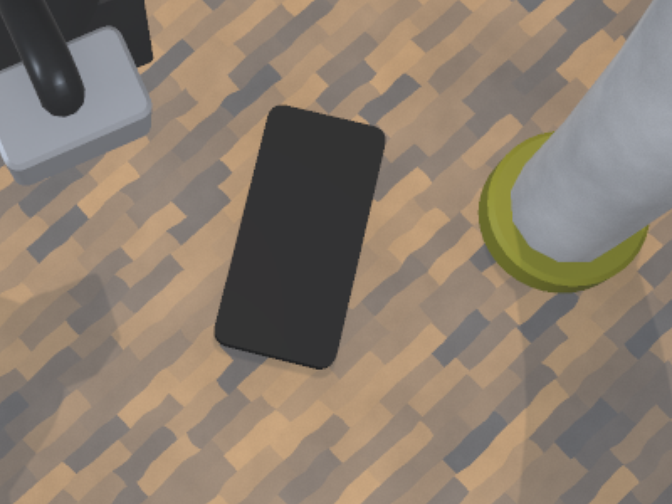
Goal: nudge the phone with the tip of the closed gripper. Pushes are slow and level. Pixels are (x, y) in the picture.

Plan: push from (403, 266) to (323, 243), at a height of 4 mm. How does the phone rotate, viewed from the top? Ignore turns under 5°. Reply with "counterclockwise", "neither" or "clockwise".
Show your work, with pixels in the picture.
In the picture, it goes mostly left.
The center of mass is at (300, 235).
The push's line passes through the center of mass.
Pushing left, through the center of mass, slides it with almost no turn.
Answer: neither
